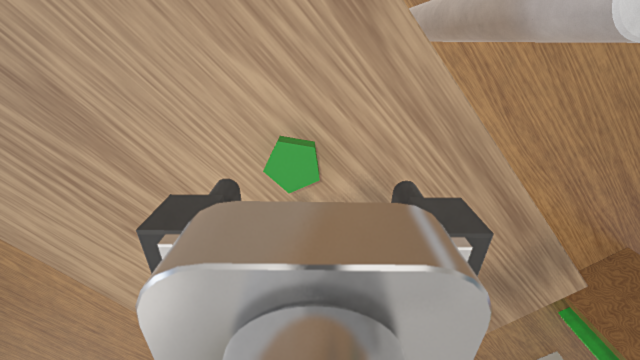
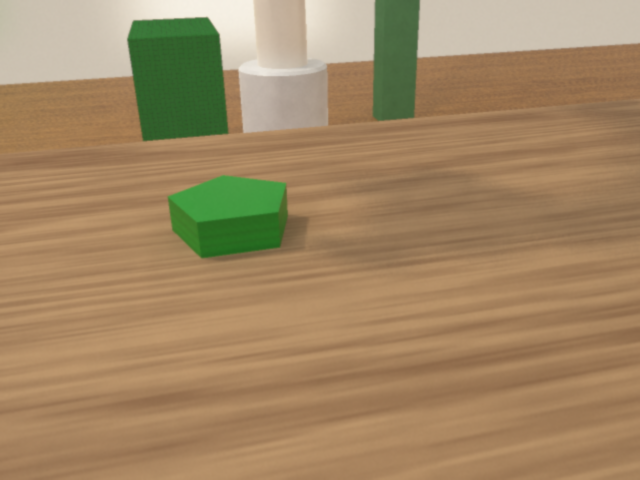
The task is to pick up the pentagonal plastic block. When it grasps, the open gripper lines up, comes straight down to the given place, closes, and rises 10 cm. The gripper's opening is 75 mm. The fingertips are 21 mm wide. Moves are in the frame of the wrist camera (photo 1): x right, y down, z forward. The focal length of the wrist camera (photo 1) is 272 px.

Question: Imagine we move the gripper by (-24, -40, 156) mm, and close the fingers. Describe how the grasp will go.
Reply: It's held firmly, and lifts cleanly.

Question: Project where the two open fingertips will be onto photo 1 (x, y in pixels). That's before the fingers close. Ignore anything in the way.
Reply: (261, 150) and (331, 151)

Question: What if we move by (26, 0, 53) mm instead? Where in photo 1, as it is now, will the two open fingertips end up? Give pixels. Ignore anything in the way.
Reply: (301, 191) and (409, 192)

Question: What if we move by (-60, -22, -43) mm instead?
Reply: (29, 139) and (250, 142)
